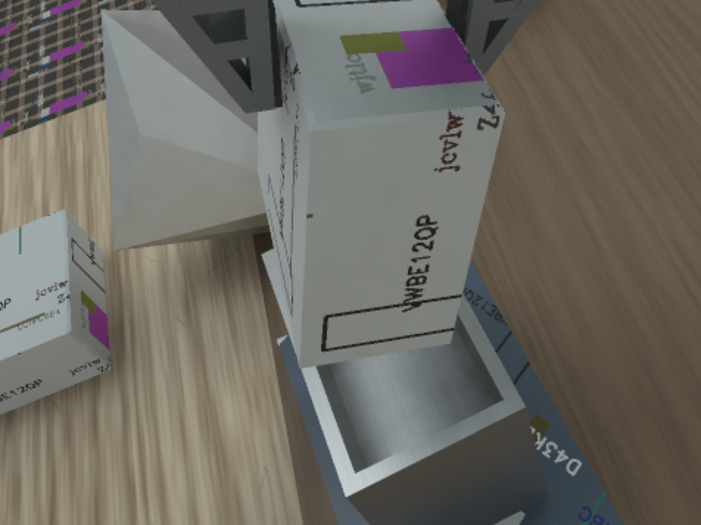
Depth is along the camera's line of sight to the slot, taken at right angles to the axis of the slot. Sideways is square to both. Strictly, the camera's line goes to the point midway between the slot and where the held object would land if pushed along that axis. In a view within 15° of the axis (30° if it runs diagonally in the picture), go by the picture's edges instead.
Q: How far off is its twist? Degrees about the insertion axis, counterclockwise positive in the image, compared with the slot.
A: -6.5

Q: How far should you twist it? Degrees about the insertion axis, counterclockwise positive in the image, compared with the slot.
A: +6.5

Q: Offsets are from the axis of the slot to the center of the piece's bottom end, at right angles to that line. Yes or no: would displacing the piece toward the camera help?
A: Yes

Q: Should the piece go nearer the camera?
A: Yes

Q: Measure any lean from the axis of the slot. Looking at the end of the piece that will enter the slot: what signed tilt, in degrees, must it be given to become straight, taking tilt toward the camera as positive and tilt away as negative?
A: -2.3°

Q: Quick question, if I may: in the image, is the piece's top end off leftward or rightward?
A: It is off 20.9° rightward.
